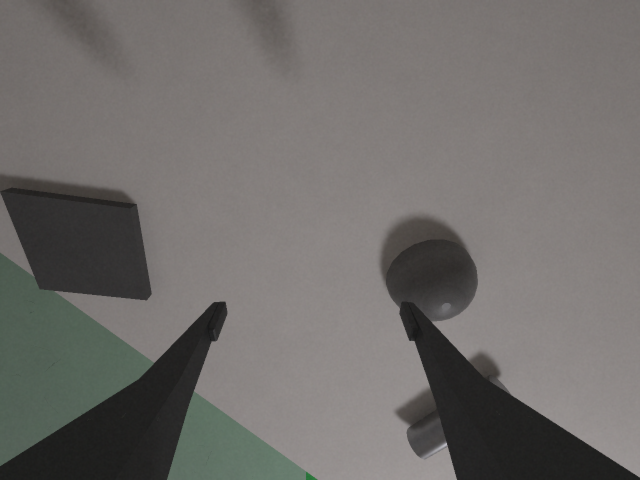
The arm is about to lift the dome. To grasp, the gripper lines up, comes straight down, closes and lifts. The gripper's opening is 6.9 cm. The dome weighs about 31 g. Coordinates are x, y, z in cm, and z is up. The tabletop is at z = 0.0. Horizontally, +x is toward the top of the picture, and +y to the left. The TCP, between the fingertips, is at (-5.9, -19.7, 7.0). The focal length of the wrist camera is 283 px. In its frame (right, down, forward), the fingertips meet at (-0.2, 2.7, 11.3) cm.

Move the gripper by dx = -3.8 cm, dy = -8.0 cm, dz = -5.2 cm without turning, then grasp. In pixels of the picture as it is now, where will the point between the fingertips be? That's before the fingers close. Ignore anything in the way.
(443, 294)

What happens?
It slips out of the fingers as they lift.

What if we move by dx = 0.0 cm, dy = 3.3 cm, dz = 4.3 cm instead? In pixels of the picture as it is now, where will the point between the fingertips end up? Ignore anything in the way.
(190, 418)
